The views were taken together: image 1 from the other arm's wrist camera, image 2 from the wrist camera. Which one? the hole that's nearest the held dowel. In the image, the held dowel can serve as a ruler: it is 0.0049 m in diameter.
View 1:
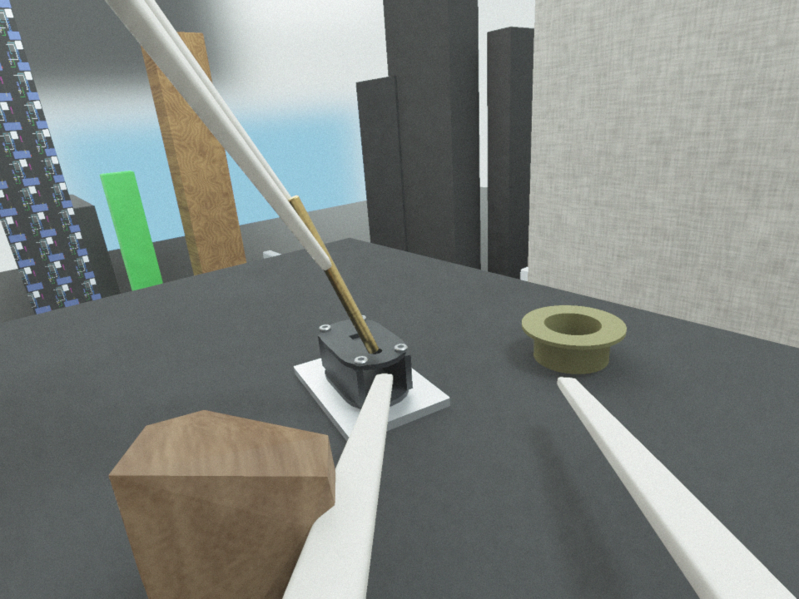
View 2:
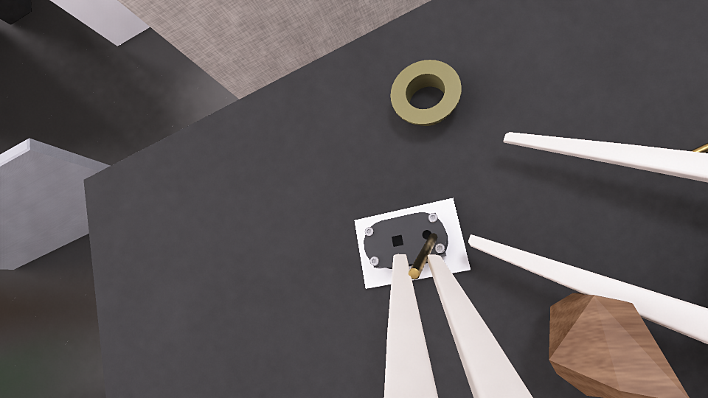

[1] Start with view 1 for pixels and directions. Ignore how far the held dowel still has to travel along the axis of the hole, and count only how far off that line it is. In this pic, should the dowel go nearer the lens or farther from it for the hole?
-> Farther
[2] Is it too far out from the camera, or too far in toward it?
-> Too far in toward the camera, 4 mm.
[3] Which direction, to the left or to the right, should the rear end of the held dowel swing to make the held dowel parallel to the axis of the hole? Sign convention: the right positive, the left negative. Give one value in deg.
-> +20
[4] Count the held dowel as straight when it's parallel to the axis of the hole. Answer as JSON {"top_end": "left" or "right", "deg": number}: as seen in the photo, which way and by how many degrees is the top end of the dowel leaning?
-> {"top_end": "left", "deg": 20}
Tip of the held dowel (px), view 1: (373, 350)
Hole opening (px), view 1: (375, 351)
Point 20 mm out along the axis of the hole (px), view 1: (371, 308)
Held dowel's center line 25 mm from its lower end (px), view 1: (347, 301)
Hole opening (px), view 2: (426, 234)
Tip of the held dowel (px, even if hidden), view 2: (433, 236)
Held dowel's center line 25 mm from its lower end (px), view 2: (428, 247)
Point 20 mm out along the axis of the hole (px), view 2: (423, 230)
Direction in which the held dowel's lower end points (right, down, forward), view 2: [0.31, -0.12, 0.94]
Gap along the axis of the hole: 2 mm
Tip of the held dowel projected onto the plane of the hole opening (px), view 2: (433, 237)
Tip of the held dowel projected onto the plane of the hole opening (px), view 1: (374, 356)
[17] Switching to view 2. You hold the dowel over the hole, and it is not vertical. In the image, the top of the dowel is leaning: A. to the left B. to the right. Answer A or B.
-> A
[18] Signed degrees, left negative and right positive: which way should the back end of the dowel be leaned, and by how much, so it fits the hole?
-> +3°
